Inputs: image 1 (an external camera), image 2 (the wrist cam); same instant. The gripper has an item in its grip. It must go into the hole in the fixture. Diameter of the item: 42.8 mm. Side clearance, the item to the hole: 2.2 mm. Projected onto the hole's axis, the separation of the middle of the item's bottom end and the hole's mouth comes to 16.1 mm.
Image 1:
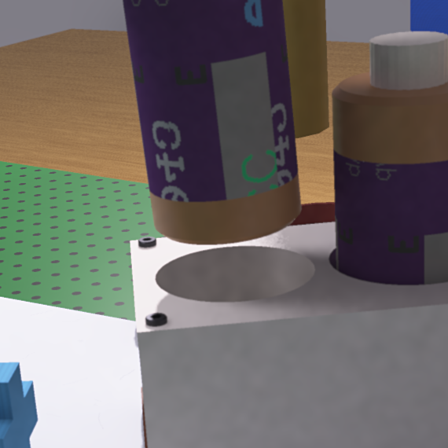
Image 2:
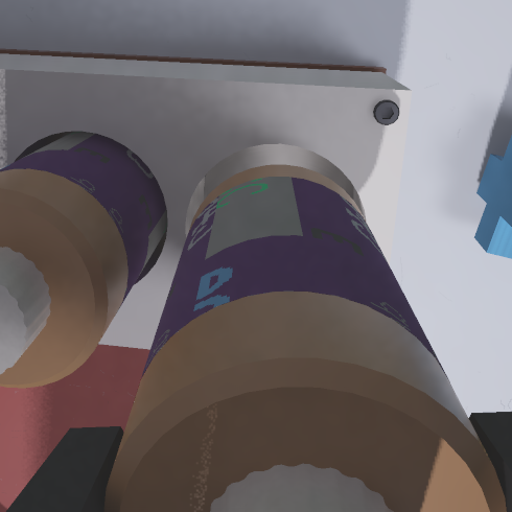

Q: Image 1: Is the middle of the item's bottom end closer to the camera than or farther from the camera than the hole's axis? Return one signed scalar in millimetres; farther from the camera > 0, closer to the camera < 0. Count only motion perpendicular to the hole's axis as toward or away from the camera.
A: -1.2
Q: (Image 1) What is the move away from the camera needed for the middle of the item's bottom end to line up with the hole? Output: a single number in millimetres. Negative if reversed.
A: 1.2
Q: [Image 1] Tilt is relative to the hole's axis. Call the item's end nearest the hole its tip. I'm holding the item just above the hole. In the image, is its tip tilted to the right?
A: Yes
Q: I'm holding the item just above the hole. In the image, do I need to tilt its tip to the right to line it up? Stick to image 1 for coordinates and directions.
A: No
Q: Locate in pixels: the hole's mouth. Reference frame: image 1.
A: [234, 272]
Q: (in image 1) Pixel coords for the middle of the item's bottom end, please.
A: [228, 222]
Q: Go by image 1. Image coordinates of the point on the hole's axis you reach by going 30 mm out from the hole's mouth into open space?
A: [228, 174]
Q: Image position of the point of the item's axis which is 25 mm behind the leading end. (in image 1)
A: [218, 138]
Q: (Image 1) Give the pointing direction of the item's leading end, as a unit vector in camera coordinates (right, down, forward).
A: [0.14, 0.92, 0.36]
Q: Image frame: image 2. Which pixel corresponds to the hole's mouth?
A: [274, 232]
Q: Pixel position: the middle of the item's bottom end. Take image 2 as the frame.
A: [277, 250]
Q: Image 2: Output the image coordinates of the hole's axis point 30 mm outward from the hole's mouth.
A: [270, 276]
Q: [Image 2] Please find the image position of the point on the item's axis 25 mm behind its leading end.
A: [280, 294]
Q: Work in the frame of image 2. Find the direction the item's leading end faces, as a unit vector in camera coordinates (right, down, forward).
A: [0.09, -0.27, 0.96]
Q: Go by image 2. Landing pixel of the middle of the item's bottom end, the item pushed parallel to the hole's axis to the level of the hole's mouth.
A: [278, 229]
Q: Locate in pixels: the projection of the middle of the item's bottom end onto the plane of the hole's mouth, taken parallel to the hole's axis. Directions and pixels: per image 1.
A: [231, 273]
